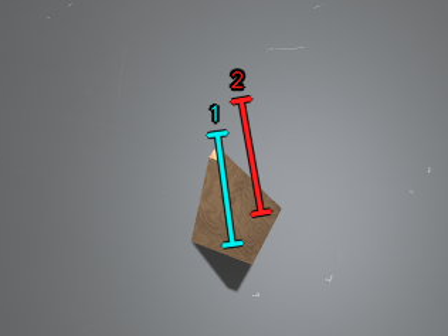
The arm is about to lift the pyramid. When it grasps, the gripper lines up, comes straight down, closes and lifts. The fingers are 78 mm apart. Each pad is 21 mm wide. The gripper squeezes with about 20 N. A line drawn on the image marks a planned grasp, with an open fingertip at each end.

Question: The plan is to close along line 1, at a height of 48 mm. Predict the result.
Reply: It's held firmly, and lifts cleanly.
